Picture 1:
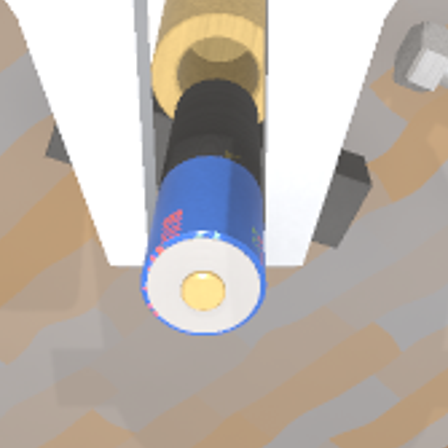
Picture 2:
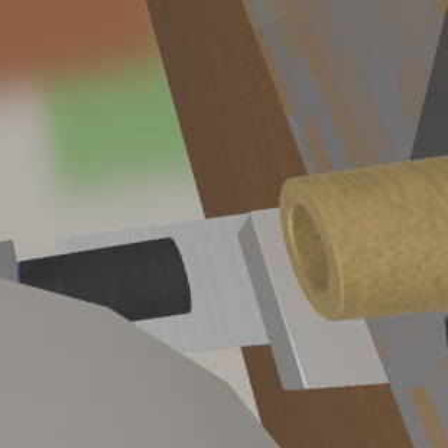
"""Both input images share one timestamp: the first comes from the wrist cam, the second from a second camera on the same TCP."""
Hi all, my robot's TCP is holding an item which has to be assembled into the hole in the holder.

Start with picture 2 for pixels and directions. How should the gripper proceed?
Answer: Tilt the item's tail end 4.6 degrees away from the camera, pivoting on its tip. Shift the item 2 mm up in the image and 3 mm away from the camera. Then push it straight in.
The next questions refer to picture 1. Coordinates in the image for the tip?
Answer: [216, 117]
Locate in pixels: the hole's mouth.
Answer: [217, 77]
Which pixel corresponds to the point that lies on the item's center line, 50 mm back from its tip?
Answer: [203, 287]
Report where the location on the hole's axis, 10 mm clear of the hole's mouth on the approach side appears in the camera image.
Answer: [217, 100]
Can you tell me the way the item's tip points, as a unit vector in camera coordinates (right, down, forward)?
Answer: [-0.01, -0.43, 0.90]
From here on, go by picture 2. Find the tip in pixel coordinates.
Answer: [180, 274]
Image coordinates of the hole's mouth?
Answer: [306, 247]
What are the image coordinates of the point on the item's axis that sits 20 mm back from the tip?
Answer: [77, 290]
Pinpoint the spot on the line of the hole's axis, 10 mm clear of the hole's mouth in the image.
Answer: [251, 253]
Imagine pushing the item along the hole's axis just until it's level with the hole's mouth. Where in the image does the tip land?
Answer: [315, 258]
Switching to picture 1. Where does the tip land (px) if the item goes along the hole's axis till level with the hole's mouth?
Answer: [218, 60]
